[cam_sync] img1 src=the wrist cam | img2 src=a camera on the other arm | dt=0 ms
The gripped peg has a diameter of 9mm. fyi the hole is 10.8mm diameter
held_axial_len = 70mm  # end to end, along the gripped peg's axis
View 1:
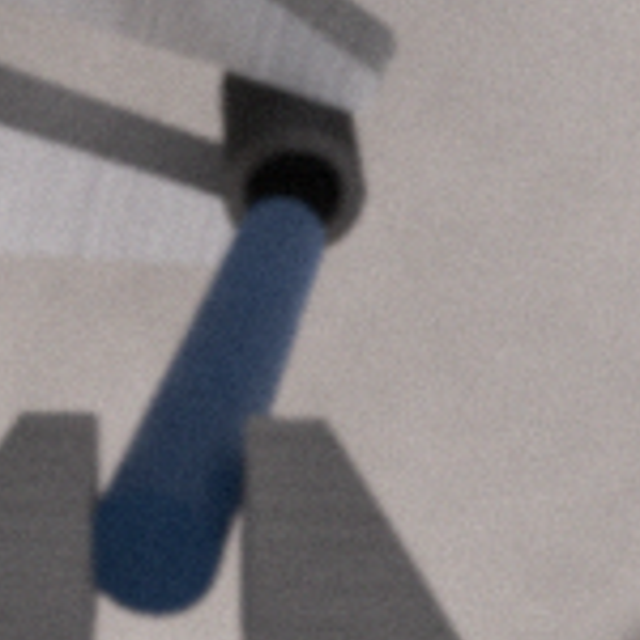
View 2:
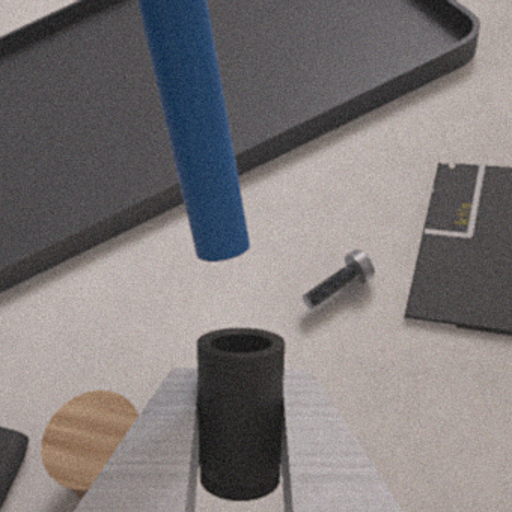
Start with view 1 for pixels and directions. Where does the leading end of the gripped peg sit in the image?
[280, 242]
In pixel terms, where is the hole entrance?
[294, 194]
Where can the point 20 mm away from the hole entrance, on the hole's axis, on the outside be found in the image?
[302, 288]
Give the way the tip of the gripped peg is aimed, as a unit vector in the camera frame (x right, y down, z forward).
[0.19, -0.36, 0.91]
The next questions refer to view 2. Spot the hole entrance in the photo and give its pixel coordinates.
[240, 341]
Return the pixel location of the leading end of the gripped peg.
[223, 249]
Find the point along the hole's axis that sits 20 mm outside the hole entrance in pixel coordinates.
[241, 227]
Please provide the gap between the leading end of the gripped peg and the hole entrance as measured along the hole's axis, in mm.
17
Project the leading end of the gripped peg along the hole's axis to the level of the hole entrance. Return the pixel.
[223, 347]
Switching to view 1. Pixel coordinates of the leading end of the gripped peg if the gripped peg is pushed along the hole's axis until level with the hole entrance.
[274, 165]
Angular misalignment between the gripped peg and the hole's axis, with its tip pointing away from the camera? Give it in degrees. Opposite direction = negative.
14
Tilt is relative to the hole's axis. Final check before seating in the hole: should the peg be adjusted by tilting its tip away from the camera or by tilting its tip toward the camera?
It should be adjusted by tilting its tip 14° toward the camera.
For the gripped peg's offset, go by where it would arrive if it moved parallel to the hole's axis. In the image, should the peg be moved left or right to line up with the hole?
Right
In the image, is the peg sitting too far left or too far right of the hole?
Left
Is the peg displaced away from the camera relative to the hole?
No
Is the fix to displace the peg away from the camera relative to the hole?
Yes
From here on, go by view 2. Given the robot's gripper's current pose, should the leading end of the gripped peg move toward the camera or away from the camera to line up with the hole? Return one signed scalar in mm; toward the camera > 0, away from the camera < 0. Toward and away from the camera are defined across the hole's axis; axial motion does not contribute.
-3
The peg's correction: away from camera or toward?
Away from the camera.
